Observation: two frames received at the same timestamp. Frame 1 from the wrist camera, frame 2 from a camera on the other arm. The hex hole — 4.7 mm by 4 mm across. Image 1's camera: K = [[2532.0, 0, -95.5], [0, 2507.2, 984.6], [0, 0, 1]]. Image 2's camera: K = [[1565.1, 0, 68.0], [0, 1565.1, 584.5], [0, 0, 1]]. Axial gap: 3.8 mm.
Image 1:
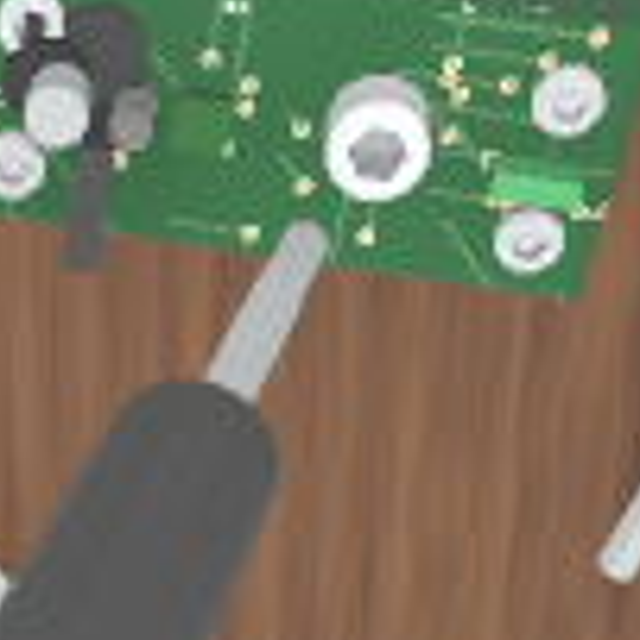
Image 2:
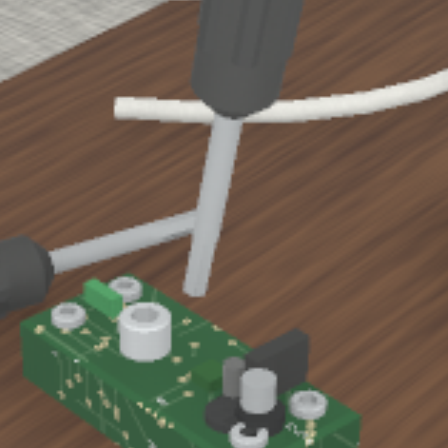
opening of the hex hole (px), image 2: (145, 315)
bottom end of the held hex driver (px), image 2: (194, 290)
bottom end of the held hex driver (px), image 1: (305, 242)
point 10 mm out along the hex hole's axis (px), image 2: (144, 256)

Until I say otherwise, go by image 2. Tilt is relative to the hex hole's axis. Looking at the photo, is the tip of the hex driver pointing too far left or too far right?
It's pointing too far left.

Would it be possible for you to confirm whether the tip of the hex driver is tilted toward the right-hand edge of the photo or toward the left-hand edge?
It is tilted toward the left-hand edge.
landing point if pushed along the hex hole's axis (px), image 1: (305, 219)

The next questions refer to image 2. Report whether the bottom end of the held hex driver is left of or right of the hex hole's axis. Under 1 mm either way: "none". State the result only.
right

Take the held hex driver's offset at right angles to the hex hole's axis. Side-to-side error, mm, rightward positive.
7.4 mm
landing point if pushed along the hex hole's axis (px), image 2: (194, 312)

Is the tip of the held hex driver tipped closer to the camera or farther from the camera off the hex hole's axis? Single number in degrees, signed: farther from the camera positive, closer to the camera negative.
+9
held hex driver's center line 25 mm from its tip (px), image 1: (227, 391)
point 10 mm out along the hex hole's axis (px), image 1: (379, 213)
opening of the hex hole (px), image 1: (378, 154)

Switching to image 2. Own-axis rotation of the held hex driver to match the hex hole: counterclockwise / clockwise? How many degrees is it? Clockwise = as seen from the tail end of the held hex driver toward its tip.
Can't tell exactly from this view: somewhere between 26° clockwise and 5° counterclockwise. A closer look or another angle would help.
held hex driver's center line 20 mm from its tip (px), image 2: (216, 179)
